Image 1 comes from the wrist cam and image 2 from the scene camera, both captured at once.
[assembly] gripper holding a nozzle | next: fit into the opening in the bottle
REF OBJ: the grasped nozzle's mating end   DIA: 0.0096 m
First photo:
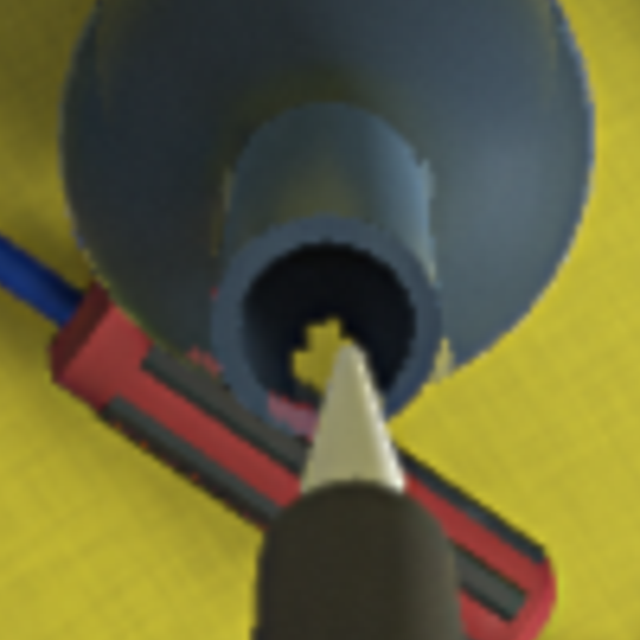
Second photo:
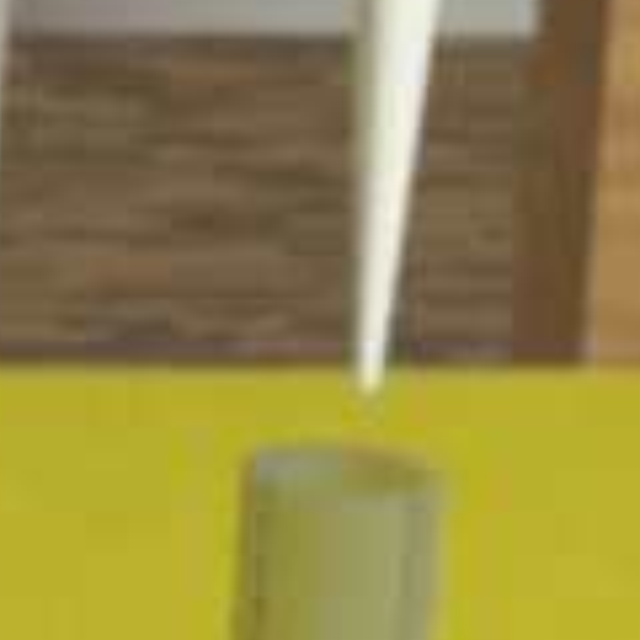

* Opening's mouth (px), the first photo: (327, 327)
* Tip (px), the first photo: (348, 357)
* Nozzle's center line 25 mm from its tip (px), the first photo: (351, 445)
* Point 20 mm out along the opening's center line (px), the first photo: (327, 391)
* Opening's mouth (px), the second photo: (342, 470)
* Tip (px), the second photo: (365, 383)
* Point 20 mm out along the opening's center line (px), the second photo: (355, 280)
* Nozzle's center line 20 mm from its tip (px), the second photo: (379, 191)
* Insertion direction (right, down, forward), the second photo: [-0.04, 0.96, 0.28]
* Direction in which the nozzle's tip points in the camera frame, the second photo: [-0.04, 0.96, 0.28]
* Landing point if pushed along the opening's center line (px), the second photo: (358, 473)
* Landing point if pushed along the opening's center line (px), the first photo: (347, 328)

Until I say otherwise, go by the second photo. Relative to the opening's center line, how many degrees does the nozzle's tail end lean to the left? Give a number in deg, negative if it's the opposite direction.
0
